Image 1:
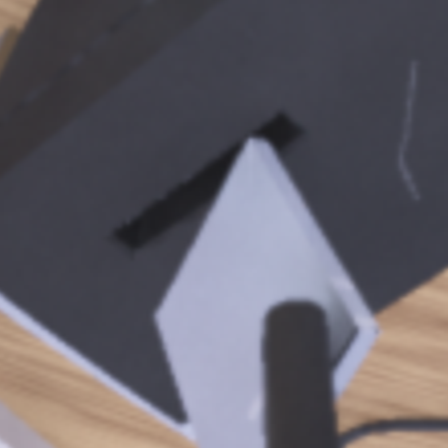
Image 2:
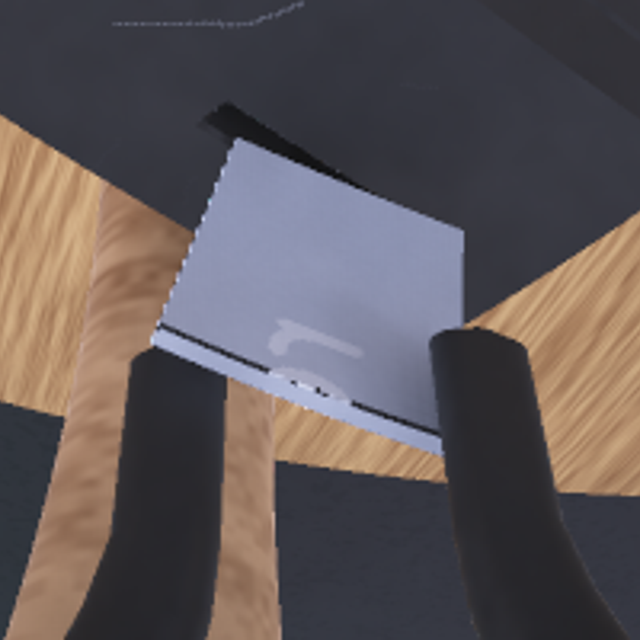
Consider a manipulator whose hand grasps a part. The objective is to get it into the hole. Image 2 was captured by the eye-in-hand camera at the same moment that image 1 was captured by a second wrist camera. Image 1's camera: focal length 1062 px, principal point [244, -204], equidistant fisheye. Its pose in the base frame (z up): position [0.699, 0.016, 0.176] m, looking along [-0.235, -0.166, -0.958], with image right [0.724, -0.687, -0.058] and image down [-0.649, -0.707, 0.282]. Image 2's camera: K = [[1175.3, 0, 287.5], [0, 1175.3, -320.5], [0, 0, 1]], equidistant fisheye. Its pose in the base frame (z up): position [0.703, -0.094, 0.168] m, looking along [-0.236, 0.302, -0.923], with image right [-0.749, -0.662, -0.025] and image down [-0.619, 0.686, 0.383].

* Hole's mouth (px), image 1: [203, 189]
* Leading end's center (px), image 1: [209, 232]
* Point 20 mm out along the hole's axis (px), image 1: [183, 319]
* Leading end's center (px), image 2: [346, 193]
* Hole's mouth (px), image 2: [313, 177]
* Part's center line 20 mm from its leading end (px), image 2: [323, 308]
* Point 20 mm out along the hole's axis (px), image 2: [311, 337]
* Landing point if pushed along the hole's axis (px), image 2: [346, 169]
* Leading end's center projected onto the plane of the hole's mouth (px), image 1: [212, 213]

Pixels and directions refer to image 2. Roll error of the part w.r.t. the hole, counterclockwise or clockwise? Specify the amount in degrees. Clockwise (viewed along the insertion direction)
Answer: 20.1° counterclockwise

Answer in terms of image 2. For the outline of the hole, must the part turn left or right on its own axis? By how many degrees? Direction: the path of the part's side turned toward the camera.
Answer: 20.1° right

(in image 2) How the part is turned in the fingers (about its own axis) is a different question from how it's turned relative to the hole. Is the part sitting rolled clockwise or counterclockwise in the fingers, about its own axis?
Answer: Clockwise

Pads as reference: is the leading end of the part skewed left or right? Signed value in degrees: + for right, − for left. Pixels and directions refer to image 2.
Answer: 8.1

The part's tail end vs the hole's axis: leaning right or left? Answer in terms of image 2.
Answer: Left

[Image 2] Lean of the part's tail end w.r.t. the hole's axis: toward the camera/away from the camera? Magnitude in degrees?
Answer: 17.9° toward

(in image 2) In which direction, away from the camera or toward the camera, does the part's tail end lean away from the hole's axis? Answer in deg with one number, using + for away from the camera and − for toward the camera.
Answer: -17.9

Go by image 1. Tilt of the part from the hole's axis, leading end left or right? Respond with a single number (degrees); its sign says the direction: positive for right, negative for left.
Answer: -17.4

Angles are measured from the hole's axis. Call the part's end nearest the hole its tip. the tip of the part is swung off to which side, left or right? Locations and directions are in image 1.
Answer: left

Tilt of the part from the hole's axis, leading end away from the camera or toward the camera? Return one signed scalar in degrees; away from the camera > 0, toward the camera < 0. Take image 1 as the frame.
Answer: 7.7

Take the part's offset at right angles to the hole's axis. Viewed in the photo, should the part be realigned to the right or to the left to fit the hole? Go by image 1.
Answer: Left

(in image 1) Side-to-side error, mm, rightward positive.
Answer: 1.2 mm
